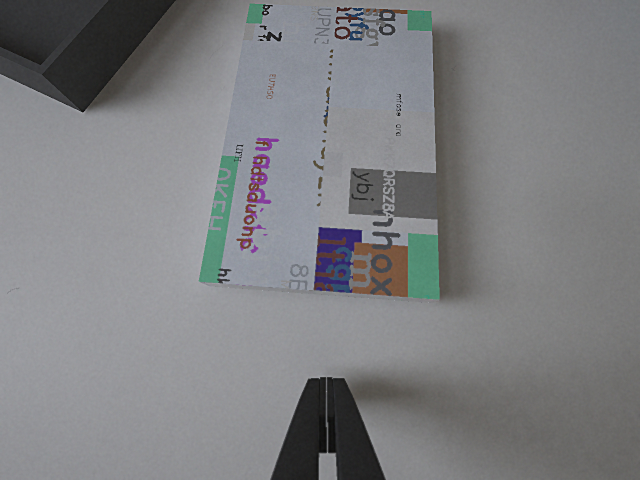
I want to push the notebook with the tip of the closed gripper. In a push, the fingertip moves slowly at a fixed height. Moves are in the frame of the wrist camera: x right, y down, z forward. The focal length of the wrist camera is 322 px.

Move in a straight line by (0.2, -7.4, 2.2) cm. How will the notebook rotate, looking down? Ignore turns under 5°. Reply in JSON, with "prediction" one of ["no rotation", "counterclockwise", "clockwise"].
{"prediction": "no rotation"}
